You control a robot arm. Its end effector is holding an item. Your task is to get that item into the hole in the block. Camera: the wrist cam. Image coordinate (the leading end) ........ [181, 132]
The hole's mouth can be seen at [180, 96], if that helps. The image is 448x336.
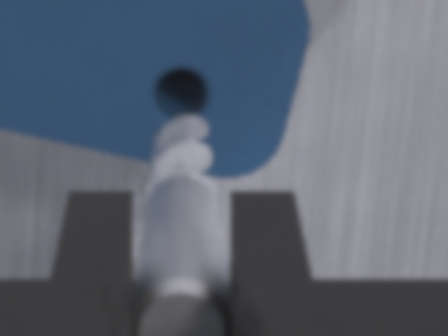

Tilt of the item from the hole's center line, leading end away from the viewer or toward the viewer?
Away

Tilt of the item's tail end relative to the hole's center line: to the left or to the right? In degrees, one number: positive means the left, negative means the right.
0
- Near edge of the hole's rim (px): [180, 70]
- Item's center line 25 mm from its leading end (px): [181, 159]
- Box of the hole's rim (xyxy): [153, 70, 207, 121]
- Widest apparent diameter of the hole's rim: 54 px
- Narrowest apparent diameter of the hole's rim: 51 px
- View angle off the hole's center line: 18°
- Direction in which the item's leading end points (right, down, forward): [0.00, -0.02, 1.00]
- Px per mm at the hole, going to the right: 5.0
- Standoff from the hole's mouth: 22 mm
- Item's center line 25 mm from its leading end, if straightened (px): [182, 184]
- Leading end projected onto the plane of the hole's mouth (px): [181, 95]
